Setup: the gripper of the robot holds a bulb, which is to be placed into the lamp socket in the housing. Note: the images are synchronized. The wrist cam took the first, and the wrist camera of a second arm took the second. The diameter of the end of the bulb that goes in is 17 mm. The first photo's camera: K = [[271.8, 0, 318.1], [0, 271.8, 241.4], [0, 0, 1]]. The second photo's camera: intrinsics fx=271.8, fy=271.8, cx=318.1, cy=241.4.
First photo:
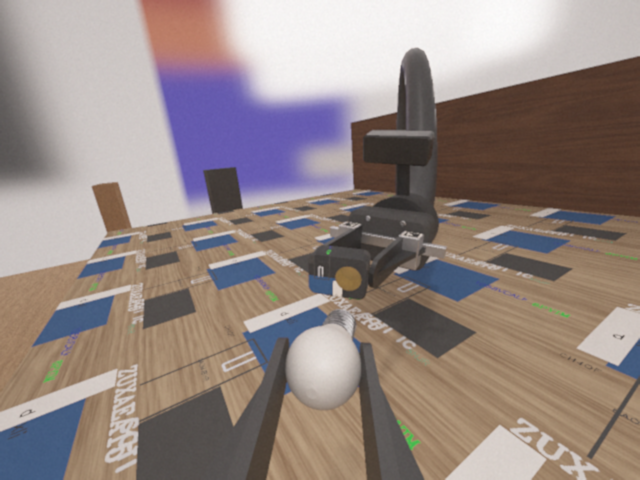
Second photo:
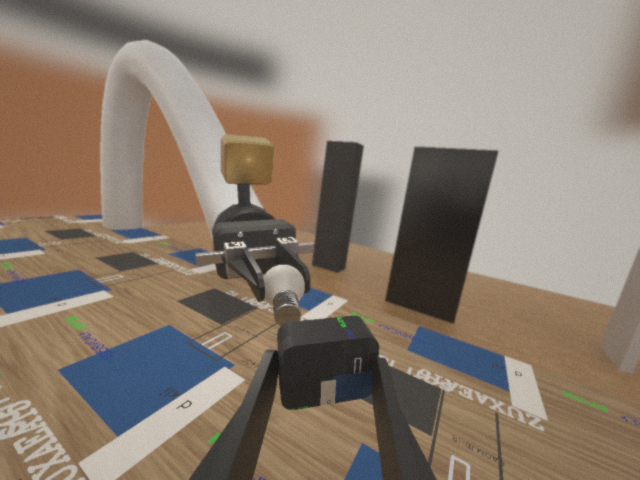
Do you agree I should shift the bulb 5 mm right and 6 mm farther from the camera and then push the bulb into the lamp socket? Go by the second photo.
Not yet. That move goes the wrong way. Tilt the bulb's rear end 5 degrees farther from the camera, pivoting on its leading end. Move the bulb 5 mm right and 6 mm closer to the camera. Then slide it straight in.
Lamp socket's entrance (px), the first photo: [348, 278]
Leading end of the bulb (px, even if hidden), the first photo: [341, 322]
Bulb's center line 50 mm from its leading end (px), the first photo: [313, 390]
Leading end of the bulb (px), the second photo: [287, 316]
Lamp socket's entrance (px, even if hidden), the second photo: [304, 348]
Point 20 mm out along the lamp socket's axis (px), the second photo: [298, 324]
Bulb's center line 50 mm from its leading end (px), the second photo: [282, 277]
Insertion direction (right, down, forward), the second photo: [0.21, 0.27, -0.94]
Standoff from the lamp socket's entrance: 40 mm
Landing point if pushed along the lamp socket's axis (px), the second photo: [297, 361]
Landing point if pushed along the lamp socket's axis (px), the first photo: [352, 288]

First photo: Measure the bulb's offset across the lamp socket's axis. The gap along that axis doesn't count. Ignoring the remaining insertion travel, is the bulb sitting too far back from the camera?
Yes.
